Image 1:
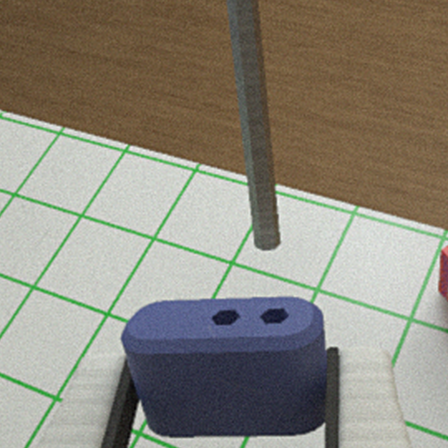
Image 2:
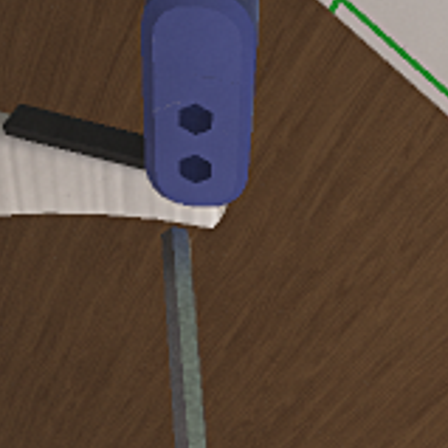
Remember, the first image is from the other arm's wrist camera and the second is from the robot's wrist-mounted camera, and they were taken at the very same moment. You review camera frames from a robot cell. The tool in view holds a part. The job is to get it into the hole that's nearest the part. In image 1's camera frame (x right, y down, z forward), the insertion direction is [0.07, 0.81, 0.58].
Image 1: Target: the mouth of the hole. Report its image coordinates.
(274, 315)
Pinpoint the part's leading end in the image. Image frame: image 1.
(268, 246)
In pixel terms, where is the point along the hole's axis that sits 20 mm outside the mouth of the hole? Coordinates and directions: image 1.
(254, 167)
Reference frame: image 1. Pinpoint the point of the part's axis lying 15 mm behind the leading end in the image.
(254, 114)
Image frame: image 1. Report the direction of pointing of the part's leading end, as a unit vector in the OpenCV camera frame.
[0.06, 0.89, 0.46]
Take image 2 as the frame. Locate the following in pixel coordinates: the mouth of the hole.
(195, 169)
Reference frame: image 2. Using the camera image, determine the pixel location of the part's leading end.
(175, 236)
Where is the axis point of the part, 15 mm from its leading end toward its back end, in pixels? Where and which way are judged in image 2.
(183, 340)
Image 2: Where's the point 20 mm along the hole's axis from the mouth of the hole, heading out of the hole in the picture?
(178, 295)
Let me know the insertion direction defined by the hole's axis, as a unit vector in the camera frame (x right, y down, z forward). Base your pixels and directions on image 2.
[0.00, -0.78, 0.62]
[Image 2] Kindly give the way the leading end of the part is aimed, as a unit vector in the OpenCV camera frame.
[-0.14, -0.78, 0.60]
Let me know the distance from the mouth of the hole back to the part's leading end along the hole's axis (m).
0.0107 m
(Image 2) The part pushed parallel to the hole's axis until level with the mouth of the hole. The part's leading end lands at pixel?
(184, 172)
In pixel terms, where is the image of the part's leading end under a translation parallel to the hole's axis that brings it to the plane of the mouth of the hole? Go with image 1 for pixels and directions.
(277, 321)
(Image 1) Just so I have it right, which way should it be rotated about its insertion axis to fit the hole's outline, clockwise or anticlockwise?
Clockwise
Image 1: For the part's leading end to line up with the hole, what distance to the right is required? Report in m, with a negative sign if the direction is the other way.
-0.0003
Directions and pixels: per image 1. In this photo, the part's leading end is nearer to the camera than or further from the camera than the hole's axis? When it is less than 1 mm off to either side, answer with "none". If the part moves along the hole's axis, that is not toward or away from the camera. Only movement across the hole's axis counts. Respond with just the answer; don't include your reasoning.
nearer
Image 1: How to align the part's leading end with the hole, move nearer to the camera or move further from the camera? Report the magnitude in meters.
further, 0.0012 m
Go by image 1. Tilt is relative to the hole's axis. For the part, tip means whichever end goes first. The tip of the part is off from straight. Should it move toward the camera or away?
away
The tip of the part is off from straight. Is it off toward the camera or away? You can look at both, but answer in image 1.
toward
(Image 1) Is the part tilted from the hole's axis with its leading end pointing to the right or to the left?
left
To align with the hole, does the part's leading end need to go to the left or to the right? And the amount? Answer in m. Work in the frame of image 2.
right, 0.0011 m
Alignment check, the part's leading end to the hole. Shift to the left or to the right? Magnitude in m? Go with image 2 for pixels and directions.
right, 0.0011 m
